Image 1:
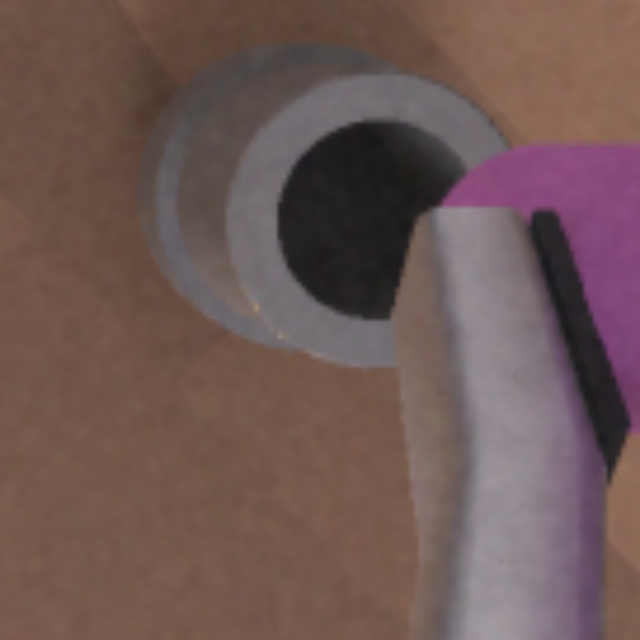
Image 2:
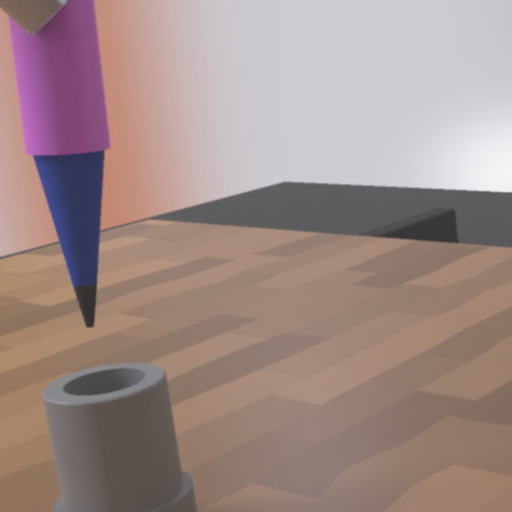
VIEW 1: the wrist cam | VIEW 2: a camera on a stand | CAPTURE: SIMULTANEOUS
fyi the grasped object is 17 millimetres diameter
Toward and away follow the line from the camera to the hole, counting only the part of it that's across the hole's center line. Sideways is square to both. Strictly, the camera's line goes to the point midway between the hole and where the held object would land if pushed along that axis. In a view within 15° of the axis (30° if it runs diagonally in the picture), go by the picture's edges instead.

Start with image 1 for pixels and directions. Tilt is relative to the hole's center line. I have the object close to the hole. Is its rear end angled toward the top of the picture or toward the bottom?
Top

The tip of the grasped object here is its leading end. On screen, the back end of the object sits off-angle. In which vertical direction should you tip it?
Down

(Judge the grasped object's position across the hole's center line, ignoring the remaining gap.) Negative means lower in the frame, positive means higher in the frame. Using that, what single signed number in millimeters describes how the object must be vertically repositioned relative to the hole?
+1.0 mm

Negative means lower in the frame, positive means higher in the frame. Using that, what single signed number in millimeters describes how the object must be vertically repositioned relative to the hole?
+1.0 mm
